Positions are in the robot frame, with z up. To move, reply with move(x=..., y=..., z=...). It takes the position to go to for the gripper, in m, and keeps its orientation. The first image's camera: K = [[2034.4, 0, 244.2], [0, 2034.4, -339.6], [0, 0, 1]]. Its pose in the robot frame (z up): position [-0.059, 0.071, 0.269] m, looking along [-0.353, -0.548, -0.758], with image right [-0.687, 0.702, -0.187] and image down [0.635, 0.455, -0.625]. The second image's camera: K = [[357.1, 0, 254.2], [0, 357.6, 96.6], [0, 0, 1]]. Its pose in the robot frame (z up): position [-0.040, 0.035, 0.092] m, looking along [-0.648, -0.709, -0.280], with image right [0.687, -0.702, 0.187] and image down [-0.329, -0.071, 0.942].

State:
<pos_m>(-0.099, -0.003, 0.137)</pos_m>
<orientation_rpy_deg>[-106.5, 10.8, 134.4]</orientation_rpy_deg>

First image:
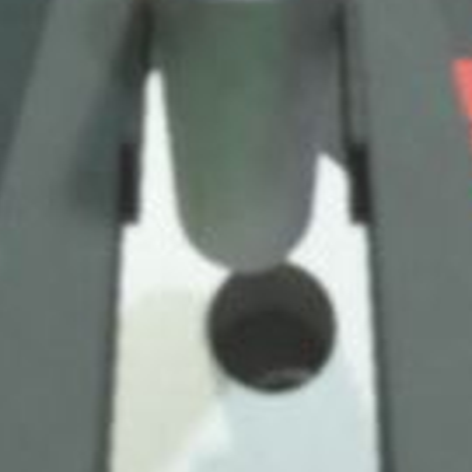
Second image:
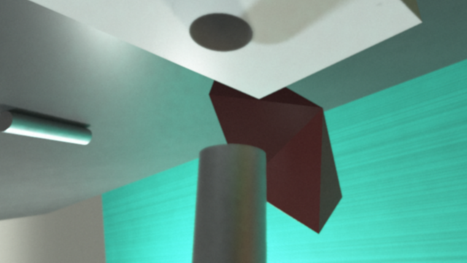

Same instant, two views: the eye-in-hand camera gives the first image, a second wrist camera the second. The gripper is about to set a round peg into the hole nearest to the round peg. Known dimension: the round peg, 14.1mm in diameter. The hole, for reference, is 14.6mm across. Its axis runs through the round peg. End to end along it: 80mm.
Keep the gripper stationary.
move(x=-0.099, y=-0.003, z=0.137)
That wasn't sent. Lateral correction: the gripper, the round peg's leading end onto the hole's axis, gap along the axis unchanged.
move(x=-0.096, y=0.004, z=0.135)
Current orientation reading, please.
[-106.5, 10.8, 134.4]
